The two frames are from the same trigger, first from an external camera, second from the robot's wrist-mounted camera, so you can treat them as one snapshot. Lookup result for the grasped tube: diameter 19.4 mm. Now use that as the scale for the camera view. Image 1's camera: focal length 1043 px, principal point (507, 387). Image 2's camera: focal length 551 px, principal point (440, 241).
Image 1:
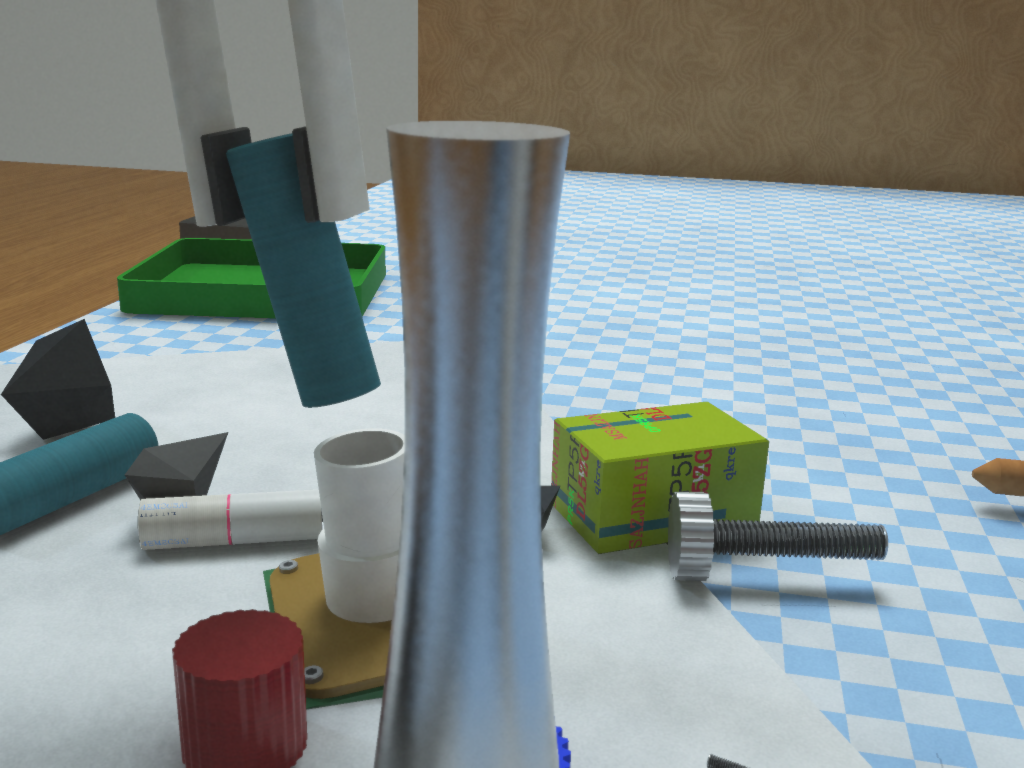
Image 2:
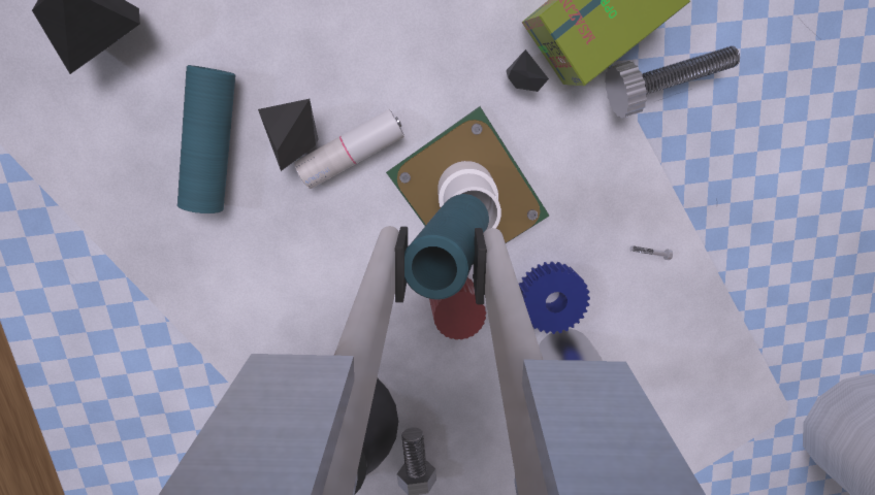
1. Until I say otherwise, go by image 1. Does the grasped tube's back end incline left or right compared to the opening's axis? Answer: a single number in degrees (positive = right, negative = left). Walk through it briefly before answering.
Tip at (341, 393)
50 mm back along its center line: (281, 188)
If it were straight, that would be at (315, 185)
The difference has a component of 34.8 px left
At about 4.49 px/mm, that's 34.8 / 4.49 = 7.8 mm
Its back end leans asin(7.8 / 50) = 9° that way, so its tip points right
So: -9
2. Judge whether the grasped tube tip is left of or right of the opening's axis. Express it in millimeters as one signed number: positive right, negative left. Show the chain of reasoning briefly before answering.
Tip at (341, 393), opening at (361, 447)
Gap along the axis ≈ 12.8 mm
Pushed straight in, it lands at (347, 442)
Its miss has a component of 13.1 px left
Scale that way ≈ 4.17 px/mm
Offset = 13.1 / 4.17 = 3.1 mm
So: -3.1
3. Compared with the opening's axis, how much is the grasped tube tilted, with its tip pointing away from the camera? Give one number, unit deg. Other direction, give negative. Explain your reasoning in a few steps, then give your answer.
If it were straight, the grasped tube would be seen about 70° from end-on
It's seen about 79° from end-on
Its back end leans 79 - 70 = 9° farther from the camera, so its tip points closer to the camera
So: -9
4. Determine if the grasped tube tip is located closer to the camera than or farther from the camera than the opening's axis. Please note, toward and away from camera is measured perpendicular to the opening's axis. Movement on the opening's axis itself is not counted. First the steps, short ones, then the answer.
Image 1: tip at (341, 393), opening at (361, 447)
Image 2: tip at (464, 218), opening at (473, 213)
Let g be the gap along the axis, d the offset away from image 1's camera, and s the offset to the right in image 1
s ≈ -3.2 mm
In image 1 it looks 13.3 mm out along the axis: 0.92 g + 0.4 d = 13.3
In image 2 it looks 0.7 mm out along the axis: 0.31 g - 0.93 d - 0.18 s = 0.7
Solving: g = 12.7 mm, d = 4.1 mm
So: farther
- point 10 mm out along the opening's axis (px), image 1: (357, 409)
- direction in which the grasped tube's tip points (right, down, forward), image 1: [0.24, 0.94, 0.23]
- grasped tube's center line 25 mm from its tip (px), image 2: (454, 235)
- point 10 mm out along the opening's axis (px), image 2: (475, 221)
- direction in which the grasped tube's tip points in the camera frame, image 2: [0.18, -0.27, 0.95]
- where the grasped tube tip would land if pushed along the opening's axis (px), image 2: (461, 209)
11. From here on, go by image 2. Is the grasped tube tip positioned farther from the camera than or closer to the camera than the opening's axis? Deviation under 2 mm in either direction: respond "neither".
closer
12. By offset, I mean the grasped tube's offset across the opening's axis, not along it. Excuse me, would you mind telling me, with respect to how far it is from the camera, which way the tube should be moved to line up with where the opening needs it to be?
Farther from the camera
